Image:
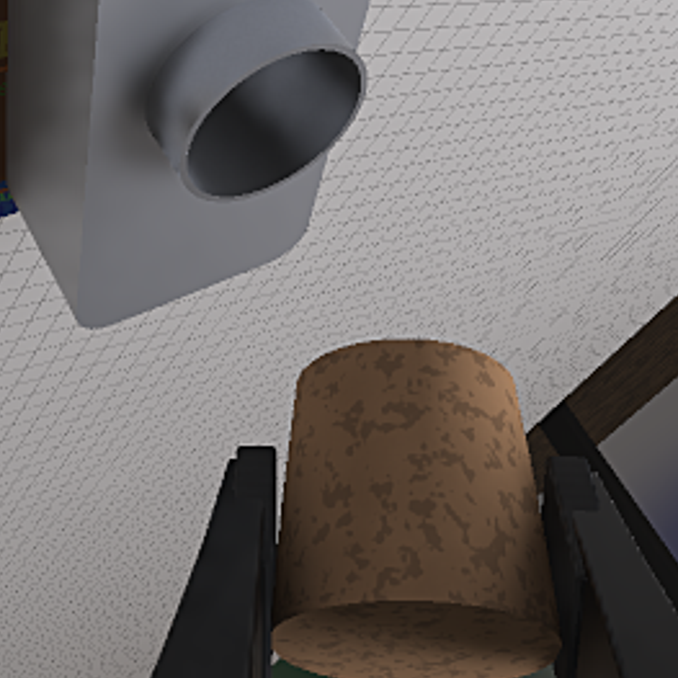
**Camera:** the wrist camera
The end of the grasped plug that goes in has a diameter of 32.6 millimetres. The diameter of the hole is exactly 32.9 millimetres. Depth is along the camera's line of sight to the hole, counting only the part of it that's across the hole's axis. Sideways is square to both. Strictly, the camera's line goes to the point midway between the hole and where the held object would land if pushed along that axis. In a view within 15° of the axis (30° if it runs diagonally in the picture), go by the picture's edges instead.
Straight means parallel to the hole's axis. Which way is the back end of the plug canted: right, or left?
It's canted left.
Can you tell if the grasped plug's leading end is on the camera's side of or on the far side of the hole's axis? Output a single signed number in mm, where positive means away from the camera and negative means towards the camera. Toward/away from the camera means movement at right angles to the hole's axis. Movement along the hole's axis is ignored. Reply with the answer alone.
-4
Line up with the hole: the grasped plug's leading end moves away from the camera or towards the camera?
Away
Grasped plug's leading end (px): x=404, y=390
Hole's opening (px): x=276, y=125
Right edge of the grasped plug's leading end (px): x=511, y=374
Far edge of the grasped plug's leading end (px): x=426, y=435
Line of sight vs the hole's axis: 59°
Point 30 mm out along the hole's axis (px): x=378, y=265
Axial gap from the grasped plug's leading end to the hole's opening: 49 mm
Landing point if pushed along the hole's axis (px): x=231, y=140
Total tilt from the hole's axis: 32°
